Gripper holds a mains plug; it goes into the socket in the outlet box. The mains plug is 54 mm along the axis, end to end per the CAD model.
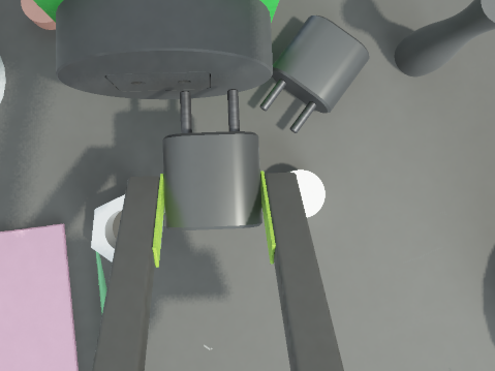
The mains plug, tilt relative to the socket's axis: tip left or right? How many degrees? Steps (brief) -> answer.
Tip at (208, 90)
50 mm back along its center line: (213, 217)
If it were straight, that would be at (212, 217)
The difference has a component of 0.8 px right
At about 2.56 px/mm, that's 0.8 / 2.56 = 0.3 mm
Its tail end leans asin(0.3 / 50) = 0° that way
Final answer: 0°

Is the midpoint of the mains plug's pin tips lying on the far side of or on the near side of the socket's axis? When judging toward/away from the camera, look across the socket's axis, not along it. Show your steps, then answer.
Tip at (208, 90), socket at (161, 82)
Gap along the axis ≈ 4.6 mm
Pushed straight in, it lands at (208, 79)
Its miss has a component of 2.3 px to the near side
Scale that way ≈ 0.55 px/mm
Offset = 2.3 / 0.55 = 4.2 mm
Final answer: near side
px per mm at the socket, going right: 2.5
